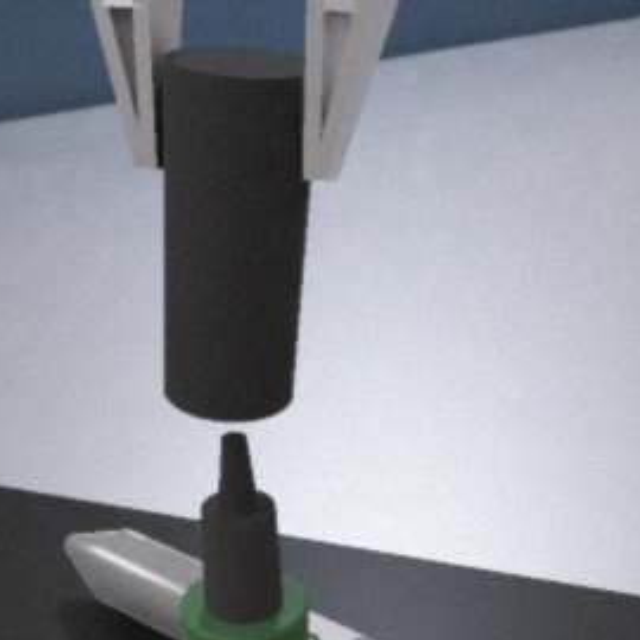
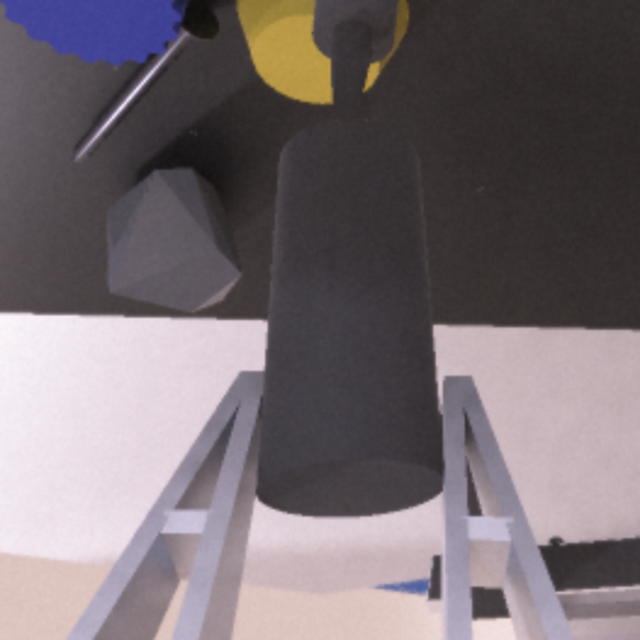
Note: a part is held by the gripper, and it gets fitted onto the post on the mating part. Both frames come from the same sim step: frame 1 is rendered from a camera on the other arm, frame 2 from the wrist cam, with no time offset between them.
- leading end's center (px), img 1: (228, 394)
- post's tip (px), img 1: (234, 437)
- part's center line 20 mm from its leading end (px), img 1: (235, 235)
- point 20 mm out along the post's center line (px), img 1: (225, 291)
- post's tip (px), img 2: (346, 99)
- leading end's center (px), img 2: (349, 163)
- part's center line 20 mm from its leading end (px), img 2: (350, 310)
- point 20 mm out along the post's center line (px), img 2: (331, 238)
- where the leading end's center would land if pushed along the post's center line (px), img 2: (354, 115)
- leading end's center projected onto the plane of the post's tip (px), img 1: (231, 448)
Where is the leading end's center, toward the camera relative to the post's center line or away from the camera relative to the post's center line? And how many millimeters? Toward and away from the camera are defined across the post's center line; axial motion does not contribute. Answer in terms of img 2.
2.8 mm away
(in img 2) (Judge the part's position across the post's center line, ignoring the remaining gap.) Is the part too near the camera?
No
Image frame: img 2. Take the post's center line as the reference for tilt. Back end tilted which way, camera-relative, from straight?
Toward the camera.
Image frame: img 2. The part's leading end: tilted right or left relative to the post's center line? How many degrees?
5° left
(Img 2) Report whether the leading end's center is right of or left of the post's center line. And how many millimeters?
1.2 mm right
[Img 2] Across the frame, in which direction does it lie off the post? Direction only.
right
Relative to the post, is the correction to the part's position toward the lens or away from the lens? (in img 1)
Away from the lens
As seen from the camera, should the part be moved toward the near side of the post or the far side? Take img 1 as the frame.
far
